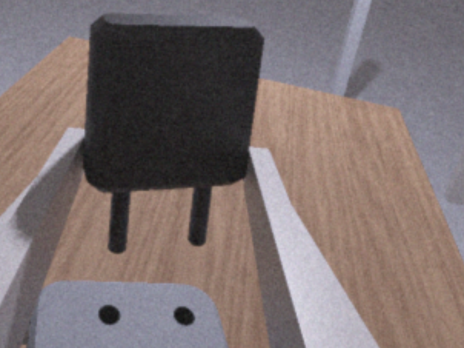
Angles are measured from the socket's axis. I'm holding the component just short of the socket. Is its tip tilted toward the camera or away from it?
Toward the camera.

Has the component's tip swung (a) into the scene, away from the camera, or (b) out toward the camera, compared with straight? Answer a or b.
b

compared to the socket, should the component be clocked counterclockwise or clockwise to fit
clockwise

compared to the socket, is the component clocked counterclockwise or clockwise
counterclockwise

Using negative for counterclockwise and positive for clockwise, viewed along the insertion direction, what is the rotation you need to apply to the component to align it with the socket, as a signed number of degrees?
+5°

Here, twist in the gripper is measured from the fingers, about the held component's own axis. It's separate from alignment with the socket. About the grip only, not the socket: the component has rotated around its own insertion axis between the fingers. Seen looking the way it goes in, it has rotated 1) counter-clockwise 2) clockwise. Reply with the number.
1

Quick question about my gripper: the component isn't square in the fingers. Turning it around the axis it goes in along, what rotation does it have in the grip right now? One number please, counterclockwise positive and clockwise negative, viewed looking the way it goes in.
18°

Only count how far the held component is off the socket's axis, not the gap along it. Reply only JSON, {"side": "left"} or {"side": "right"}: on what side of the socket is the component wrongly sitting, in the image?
{"side": "left"}

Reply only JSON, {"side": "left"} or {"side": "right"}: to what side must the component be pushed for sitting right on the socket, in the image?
{"side": "right"}

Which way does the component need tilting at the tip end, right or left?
Left

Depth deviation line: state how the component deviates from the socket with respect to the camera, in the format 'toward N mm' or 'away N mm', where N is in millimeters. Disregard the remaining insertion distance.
toward 1.1 mm

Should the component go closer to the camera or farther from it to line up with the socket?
Farther
